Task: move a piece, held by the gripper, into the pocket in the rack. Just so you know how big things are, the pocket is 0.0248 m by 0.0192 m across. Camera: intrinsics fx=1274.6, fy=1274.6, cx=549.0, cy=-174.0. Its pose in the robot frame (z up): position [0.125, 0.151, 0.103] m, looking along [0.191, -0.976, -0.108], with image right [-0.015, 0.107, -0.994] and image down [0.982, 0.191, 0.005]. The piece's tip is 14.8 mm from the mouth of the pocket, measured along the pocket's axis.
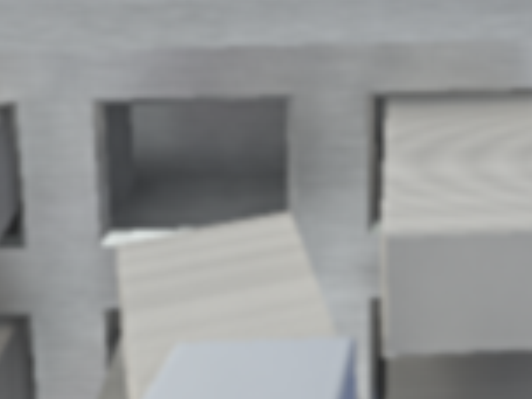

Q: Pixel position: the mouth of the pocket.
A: [196, 169]

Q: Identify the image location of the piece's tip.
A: [207, 280]

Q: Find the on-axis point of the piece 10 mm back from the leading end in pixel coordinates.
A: [218, 326]

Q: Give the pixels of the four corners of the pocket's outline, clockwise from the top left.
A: [101, 107], [285, 102], [289, 229], [108, 236]

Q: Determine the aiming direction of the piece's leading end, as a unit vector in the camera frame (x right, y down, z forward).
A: [-0.38, -0.24, 0.89]

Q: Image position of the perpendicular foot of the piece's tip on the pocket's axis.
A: [177, 222]

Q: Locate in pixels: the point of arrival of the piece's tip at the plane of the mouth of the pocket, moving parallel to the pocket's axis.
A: [223, 223]

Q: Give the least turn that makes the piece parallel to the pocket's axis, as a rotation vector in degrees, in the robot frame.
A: [16, 0, 3]

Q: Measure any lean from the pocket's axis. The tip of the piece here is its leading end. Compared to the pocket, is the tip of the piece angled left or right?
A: Left.

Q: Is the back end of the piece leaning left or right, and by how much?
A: Right, 16°

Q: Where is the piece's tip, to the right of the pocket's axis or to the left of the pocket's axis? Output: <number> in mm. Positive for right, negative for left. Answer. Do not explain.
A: 5.8

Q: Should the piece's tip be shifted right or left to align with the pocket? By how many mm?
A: Left, 5.8 mm

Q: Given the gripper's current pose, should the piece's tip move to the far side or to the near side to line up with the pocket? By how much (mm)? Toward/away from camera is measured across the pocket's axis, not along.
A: Near side, 6.8 mm

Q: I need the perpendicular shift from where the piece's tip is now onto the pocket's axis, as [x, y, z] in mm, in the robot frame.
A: [-8.2, 0.0, 3.4]

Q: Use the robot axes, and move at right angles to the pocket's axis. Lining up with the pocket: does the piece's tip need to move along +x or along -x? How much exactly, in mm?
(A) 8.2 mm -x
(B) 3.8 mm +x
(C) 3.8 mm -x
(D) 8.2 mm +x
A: A
